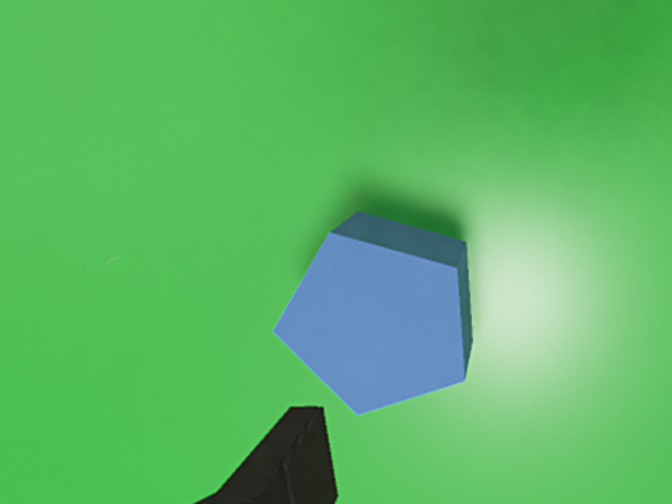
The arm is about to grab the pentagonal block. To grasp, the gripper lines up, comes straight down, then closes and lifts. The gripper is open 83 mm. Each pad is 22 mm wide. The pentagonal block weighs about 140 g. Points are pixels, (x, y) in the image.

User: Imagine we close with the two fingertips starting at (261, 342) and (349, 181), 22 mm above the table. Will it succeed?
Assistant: Yes
